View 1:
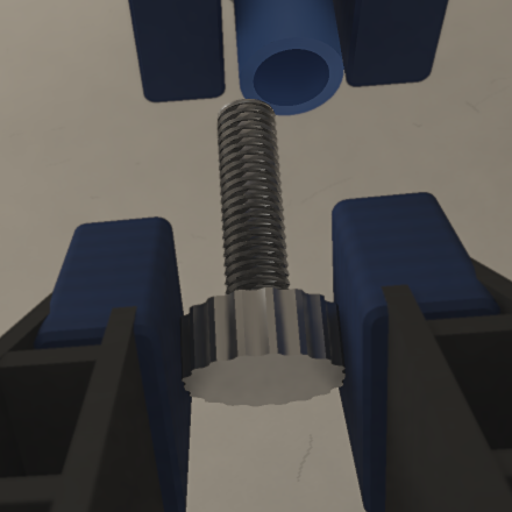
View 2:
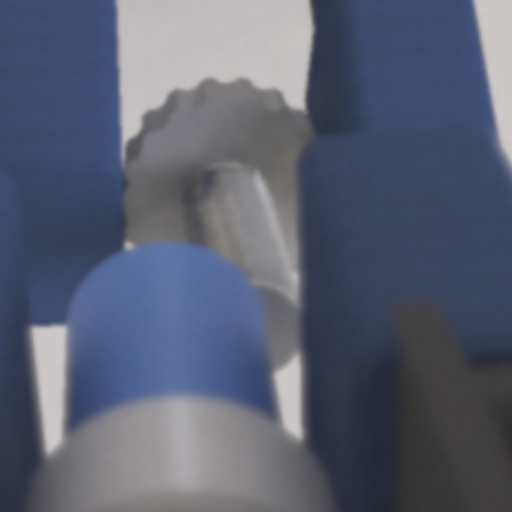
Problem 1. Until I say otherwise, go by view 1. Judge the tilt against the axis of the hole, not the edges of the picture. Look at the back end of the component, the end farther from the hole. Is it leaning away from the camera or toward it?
Away
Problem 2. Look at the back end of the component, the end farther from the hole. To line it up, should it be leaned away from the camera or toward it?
Toward it
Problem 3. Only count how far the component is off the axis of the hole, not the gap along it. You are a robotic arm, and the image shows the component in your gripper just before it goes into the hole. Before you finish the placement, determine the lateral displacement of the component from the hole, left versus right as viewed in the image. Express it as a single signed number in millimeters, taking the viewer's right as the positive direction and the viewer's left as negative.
-4.8 mm
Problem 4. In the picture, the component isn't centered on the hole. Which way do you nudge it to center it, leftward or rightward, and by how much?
Rightward, 4.8 mm
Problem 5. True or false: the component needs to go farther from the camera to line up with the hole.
False
